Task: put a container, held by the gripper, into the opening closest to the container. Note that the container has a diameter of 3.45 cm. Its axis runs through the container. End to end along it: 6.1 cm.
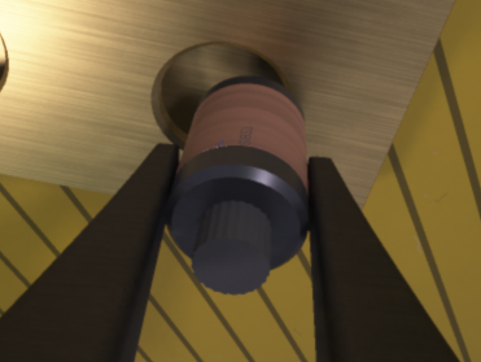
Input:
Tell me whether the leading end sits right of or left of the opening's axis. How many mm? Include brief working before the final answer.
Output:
Leading end at (250, 122), opening at (222, 106)
Gap along the axis ≈ 2.5 mm
Pushed straight in, it lands at (250, 117)
Its miss has a component of 29.5 px right
Scale that way ≈ 3.15 px/mm
Offset = 29.5 / 3.15 = 9.4 mm
=> Right, 9.4 mm
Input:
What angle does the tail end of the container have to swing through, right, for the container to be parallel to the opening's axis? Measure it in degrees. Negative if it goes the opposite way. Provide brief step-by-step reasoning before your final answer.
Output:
Leading end at (250, 122)
50 mm back along its center line: (235, 232)
If it were straight, that would be at (241, 240)
The difference has a component of 7.2 px left
At about 4.25 px/mm, that's 7.2 / 4.25 = 1.7 mm
Its tail end leans asin(1.7 / 50) = 2° that way, so its leading end points right
=> 2
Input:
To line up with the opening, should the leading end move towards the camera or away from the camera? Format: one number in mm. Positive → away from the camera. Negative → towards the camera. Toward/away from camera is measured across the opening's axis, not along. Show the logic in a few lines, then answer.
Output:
Leading end at (250, 122), opening at (222, 106)
Gap along the axis ≈ 2.5 mm
Pushed straight in, it lands at (250, 117)
Its miss has a component of 7.7 px away from the camera
Scale that way ≈ 2.64 px/mm
Offset = 7.7 / 2.64 = 2.9 mm
=> -2.9
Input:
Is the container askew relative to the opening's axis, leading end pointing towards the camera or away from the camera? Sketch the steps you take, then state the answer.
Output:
If it were straight, the container would be seen about 34° from end-on
It's seen about 31° from end-on
Its tail end leans 34 - 31 = 3° towards the camera, so its leading end points away from the camera
=> Away
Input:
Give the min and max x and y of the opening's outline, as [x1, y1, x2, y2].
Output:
[157, 48, 287, 158]
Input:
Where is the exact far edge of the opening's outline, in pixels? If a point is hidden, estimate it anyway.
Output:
(216, 157)
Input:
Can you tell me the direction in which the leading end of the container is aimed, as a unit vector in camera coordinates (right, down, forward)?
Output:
[0.08, -0.49, 0.87]
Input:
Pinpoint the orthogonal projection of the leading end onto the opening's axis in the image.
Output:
(221, 110)
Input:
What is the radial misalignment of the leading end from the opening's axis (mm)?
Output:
9.8 mm
